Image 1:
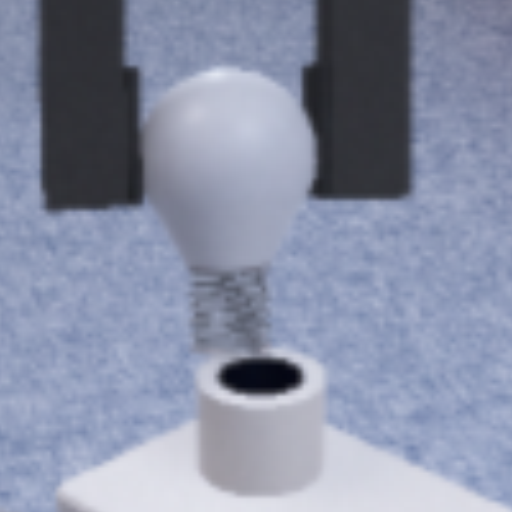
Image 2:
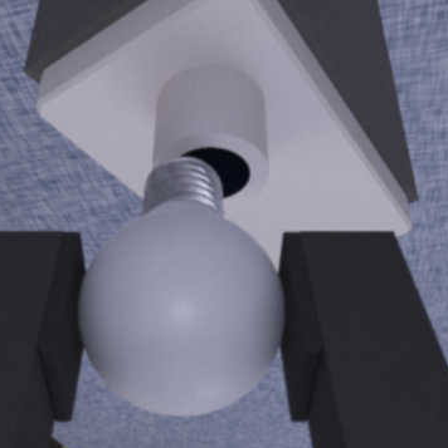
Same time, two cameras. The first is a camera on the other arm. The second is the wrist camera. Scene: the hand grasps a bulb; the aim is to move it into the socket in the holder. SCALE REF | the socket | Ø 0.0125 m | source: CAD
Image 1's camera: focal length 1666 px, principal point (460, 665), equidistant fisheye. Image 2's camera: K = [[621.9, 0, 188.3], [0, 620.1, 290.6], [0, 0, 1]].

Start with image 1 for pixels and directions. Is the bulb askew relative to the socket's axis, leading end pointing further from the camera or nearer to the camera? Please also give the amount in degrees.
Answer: Nearer, 18°

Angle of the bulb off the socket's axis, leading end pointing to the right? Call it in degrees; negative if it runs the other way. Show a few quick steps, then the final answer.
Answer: Leading end at (230, 349)
30 mm back along its center line: (226, 133)
If it were straight, that would be at (230, 145)
The difference has a component of 5.5 px to the left
At about 7.51 px/mm, that's 5.5 / 7.51 = 0.7 mm
Its back end leans asin(0.7 / 30) = 1° that way, so its leading end points to the right
=> 1

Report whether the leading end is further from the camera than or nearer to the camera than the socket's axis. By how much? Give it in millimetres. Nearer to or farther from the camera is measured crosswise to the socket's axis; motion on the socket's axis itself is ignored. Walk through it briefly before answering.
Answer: Image 1: leading end at (230, 349), socket at (260, 376)
Image 2: leading end at (183, 189), socket at (210, 175)
Let g be the gap along the axis, d the offset away from image 1's camera, and s the offset to the right in image 1
s ≈ -4.2 mm
In image 1 it looks 3.7 mm out along the axis: 0.89 g + 0.45 d = 3.7
In image 2 it looks 2.1 mm out along the axis: 0.76 g - 0.64 d + 0.11 s = 2.1
Solving: g = 3.9 mm, d = 0.6 mm
=> Further, 0.6 mm

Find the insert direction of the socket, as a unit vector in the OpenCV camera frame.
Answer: [-0.06, 0.80, 0.60]

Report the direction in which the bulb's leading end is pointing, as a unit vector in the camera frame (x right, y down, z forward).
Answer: [0.00, 0.94, 0.33]

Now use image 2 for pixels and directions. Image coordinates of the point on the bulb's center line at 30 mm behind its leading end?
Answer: (181, 332)

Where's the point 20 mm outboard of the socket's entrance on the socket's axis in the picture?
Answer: (209, 285)

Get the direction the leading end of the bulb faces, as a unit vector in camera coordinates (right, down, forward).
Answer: [0.00, -0.67, 0.74]

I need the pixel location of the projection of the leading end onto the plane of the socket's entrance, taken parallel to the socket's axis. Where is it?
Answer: (183, 169)

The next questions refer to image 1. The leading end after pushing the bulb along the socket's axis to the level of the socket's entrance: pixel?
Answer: (230, 374)

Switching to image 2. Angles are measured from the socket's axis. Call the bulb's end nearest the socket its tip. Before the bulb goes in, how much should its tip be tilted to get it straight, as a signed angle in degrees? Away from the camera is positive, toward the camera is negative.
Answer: -18°

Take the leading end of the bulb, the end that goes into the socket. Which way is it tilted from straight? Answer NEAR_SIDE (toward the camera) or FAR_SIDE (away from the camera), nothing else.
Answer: FAR_SIDE
